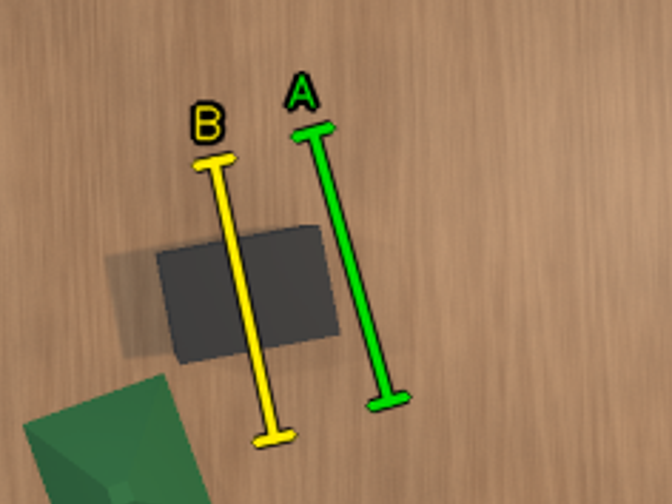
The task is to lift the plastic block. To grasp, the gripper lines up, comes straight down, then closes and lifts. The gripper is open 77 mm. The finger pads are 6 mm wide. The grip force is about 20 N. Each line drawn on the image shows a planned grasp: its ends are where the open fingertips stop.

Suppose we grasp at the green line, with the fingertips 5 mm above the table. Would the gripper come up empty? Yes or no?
Yes
